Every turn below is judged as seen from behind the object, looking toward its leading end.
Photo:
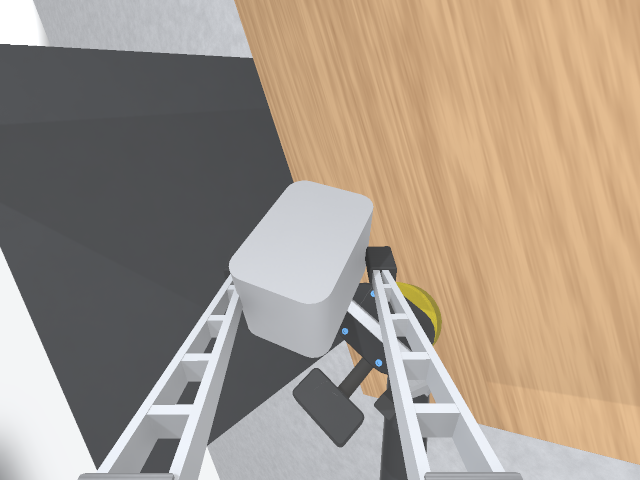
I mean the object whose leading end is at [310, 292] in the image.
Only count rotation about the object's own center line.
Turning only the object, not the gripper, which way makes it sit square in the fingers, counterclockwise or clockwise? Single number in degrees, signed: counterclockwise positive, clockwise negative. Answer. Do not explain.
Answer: 24
